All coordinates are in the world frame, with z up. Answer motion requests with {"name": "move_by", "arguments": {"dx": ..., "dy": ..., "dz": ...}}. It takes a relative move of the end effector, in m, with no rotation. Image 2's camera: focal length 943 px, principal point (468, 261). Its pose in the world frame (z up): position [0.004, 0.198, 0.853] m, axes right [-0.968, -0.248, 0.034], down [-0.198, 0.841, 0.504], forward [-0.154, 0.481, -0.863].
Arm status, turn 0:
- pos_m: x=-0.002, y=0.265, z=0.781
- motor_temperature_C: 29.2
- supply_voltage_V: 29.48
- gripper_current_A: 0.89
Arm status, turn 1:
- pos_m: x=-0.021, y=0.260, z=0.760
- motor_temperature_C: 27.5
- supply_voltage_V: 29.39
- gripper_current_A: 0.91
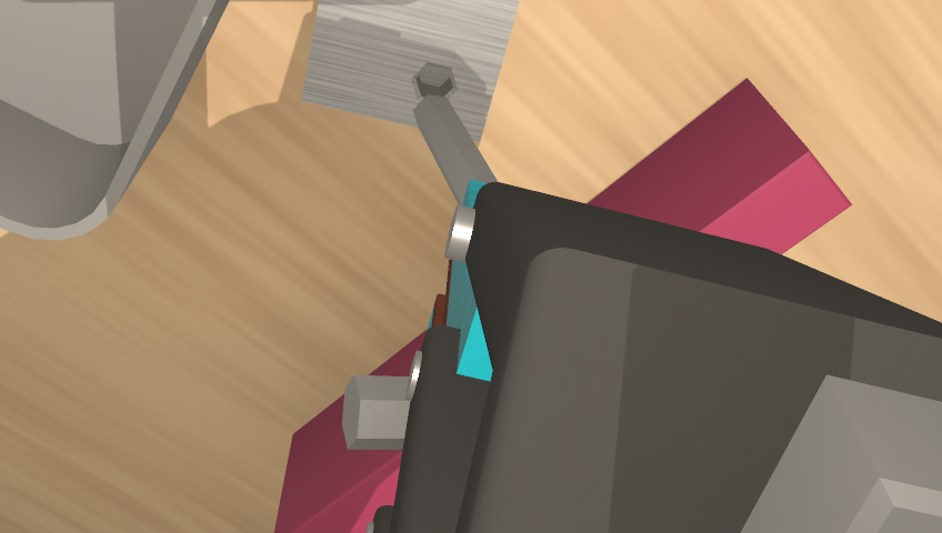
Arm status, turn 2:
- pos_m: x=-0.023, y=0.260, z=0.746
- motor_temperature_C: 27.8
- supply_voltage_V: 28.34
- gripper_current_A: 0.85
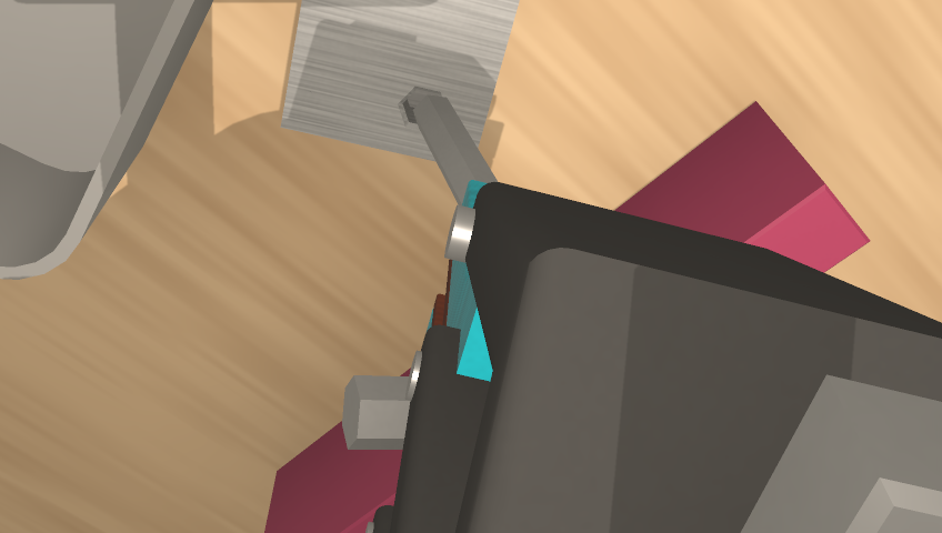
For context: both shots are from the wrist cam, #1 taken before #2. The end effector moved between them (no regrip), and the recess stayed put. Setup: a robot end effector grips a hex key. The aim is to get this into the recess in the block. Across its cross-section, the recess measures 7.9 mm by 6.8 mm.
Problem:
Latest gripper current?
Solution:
0.85 A
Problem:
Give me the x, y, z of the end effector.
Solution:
x=-0.023, y=0.260, z=0.746
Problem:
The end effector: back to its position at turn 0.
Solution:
{"name": "move_by", "arguments": {"dx": 0.021, "dy": 0.005, "dz": 0.035}}
